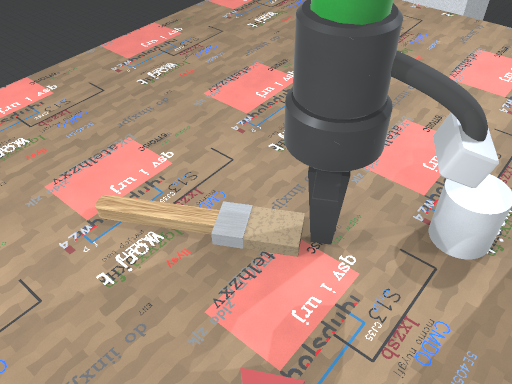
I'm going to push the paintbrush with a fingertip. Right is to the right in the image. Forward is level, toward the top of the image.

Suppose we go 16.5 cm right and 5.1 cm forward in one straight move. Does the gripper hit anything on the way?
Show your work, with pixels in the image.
Path of the gripper's tip: [321, 237] to [500, 191]
Height above the table: 0.6 cm to 0.6 cm
After 8.8 cm, a finger hits the plastic cylinder at [445, 187].
Answer: Yes
